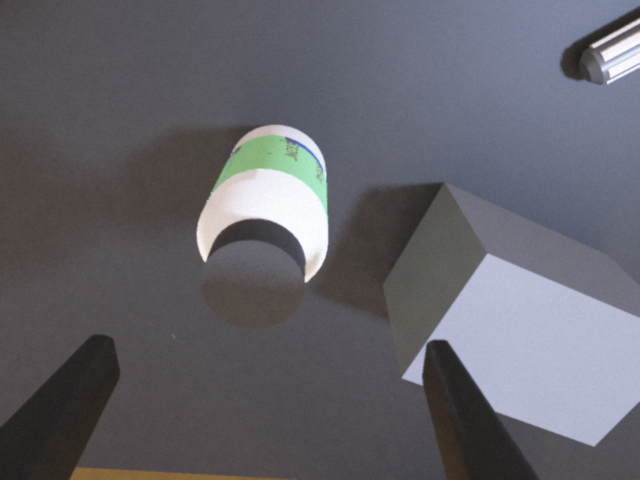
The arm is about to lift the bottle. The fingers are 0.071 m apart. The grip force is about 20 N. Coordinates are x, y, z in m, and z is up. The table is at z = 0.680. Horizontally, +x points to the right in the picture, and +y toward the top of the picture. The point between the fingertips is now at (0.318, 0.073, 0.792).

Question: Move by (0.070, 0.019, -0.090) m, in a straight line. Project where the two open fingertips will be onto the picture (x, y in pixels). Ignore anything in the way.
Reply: (382, 154) and (573, 157)

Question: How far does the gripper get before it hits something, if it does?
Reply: About 0.031 m

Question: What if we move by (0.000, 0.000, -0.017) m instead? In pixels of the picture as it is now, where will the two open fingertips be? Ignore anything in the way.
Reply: (139, 313) and (412, 317)

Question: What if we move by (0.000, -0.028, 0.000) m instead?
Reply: (137, 442) and (413, 445)

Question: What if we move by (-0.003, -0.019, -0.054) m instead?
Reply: (174, 293) and (381, 296)

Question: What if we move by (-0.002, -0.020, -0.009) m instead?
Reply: (137, 392) and (404, 396)

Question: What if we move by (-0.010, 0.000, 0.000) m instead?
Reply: (75, 355) and (382, 360)

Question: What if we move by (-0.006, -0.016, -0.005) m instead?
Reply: (112, 391) and (389, 395)

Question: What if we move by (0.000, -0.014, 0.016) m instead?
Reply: (101, 457) and (431, 461)

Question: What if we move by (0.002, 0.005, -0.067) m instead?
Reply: (190, 213) and (396, 217)
